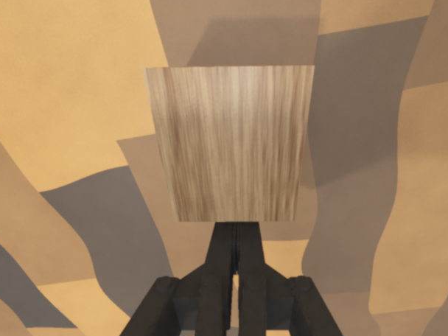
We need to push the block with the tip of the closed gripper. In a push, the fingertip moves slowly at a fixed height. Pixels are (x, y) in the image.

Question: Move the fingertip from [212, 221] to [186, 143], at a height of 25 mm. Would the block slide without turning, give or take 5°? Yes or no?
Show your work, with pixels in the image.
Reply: In the image, it goes mostly up.
The center of mass is at [234, 135].
The push's line passes left of the center of mass.
Pushing up, left of the center of mass, turns it clockwise.
Answer: No
